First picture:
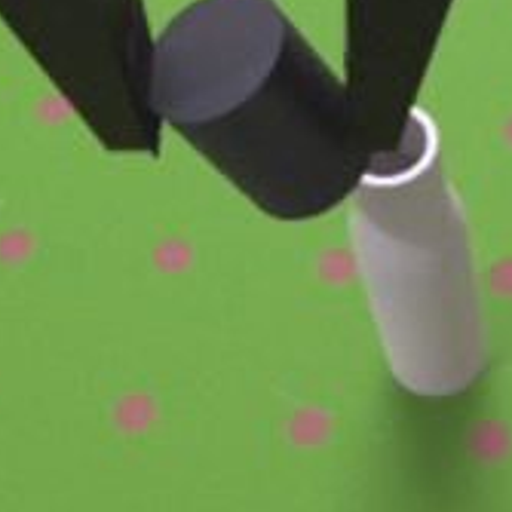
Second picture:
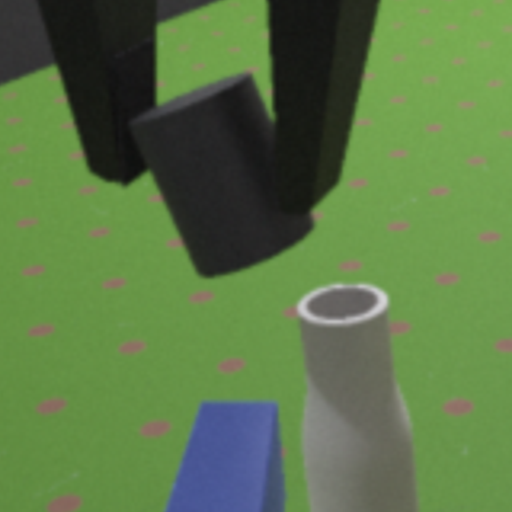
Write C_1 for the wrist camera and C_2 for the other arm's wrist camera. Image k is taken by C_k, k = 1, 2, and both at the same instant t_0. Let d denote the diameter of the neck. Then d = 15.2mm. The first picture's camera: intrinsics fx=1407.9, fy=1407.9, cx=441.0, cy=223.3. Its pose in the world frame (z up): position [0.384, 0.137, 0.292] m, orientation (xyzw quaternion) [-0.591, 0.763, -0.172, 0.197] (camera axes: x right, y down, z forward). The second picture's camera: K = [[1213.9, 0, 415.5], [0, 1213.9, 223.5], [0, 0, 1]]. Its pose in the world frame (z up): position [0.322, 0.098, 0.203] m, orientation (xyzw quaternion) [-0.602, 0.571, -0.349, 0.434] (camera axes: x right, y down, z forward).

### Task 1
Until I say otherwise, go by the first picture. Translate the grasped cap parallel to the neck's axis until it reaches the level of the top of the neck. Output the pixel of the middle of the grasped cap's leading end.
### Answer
(327, 208)
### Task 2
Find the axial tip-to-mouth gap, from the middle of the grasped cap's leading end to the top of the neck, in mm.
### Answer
14.1
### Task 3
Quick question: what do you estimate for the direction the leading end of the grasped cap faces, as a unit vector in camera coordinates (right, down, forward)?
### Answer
[0.40, 0.46, 0.79]
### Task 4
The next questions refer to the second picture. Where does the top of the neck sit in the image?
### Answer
(342, 302)
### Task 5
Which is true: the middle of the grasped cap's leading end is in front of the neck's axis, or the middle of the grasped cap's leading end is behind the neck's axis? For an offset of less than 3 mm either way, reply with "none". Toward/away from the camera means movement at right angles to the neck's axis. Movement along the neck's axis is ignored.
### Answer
In front
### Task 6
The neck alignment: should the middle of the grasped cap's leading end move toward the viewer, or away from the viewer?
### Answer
Away
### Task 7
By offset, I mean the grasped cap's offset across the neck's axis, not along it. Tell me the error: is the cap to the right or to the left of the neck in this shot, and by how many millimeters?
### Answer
To the left, 12.7 millimeters
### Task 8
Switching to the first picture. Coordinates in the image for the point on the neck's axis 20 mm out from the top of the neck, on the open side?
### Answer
(368, 64)
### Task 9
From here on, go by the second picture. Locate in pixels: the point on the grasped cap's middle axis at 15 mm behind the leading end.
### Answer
(218, 162)
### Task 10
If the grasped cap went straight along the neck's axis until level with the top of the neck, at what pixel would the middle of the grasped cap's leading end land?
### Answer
(267, 328)
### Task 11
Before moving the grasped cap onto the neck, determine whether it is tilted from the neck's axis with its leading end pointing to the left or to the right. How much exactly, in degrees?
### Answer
16° right
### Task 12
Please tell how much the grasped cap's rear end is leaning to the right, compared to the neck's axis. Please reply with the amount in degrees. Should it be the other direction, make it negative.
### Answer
-16
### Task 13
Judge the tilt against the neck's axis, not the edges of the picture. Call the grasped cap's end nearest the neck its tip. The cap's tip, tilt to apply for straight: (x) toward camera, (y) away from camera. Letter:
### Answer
y
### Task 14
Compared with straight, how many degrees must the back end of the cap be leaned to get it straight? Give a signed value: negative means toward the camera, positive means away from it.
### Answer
-9°
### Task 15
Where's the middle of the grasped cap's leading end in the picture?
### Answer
(257, 249)
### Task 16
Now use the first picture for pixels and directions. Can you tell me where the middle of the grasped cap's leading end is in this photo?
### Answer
(310, 157)
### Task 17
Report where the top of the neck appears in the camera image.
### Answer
(387, 142)
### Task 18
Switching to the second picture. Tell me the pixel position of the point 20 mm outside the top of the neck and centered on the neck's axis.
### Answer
(330, 191)
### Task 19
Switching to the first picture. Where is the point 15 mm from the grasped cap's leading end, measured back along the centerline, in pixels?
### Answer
(256, 100)
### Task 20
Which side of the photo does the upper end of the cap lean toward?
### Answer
The left.
